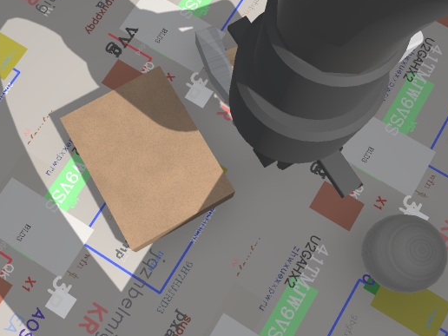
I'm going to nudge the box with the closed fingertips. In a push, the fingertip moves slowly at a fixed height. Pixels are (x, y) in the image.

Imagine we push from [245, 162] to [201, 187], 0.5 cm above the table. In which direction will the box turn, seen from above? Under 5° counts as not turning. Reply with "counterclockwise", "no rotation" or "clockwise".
clockwise
